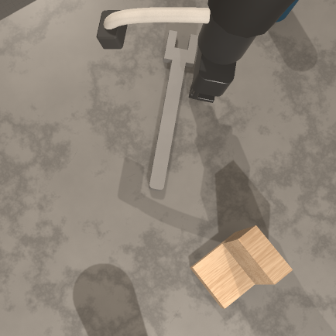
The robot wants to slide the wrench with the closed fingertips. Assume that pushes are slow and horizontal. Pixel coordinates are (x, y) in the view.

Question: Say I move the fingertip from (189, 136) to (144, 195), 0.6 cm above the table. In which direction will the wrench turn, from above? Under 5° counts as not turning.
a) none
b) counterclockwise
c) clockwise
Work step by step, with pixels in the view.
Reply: In the view, it goes mostly down.
The center of mass is at (171, 102).
The push's line passes right of the center of mass.
Pushing down, right of the center of mass, turns it clockwise.
Answer: c
